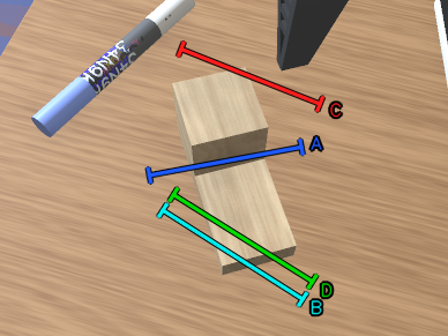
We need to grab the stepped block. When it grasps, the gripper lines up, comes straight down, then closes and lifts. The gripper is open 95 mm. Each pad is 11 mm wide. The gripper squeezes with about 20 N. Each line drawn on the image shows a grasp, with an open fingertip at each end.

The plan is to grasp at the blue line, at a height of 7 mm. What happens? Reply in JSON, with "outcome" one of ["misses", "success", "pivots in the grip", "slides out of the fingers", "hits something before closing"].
{"outcome": "success"}
